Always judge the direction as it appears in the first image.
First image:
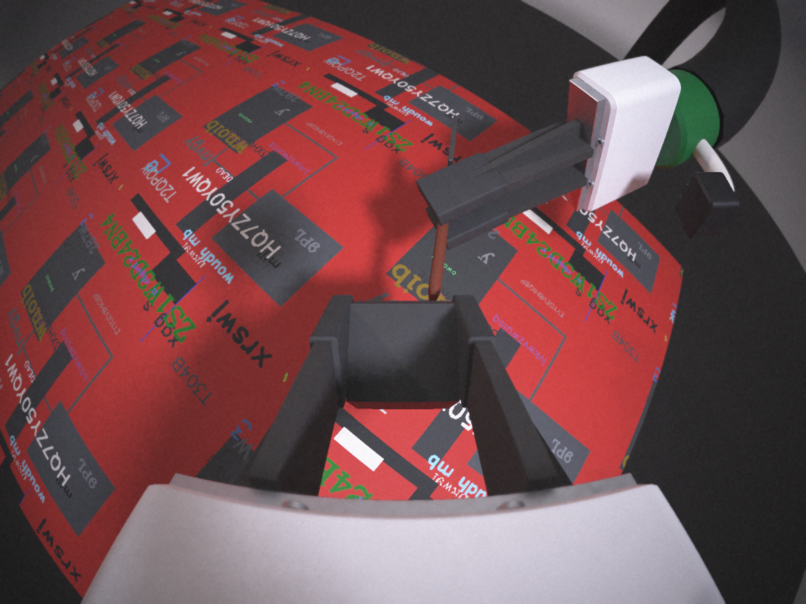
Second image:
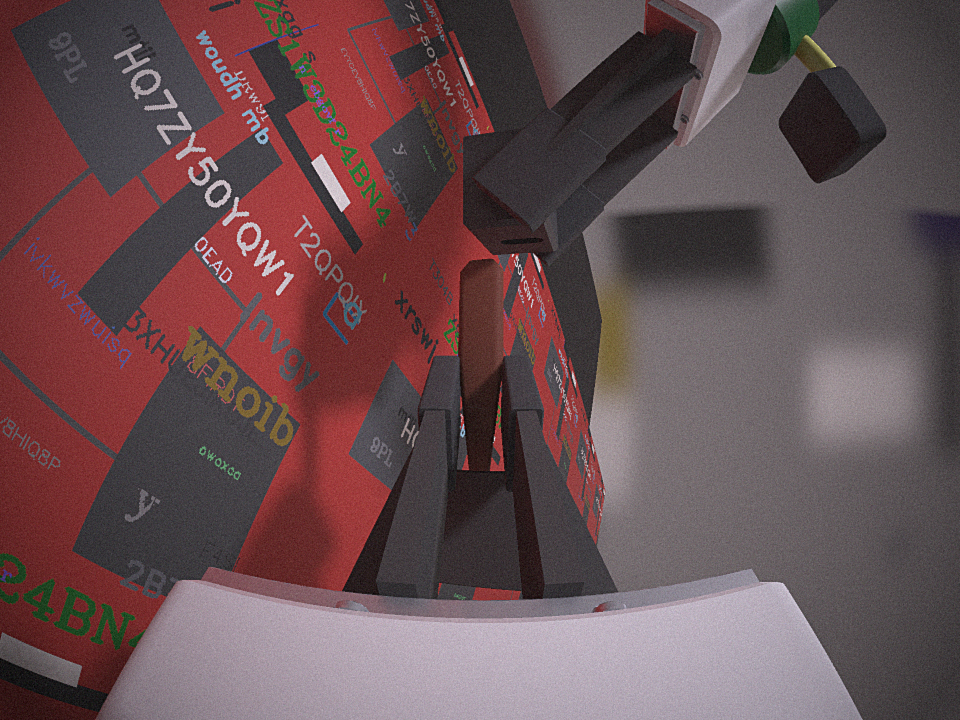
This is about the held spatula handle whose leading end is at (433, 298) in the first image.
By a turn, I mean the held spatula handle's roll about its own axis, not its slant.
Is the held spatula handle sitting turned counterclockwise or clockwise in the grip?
Clockwise

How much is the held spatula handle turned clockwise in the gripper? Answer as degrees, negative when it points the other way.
15
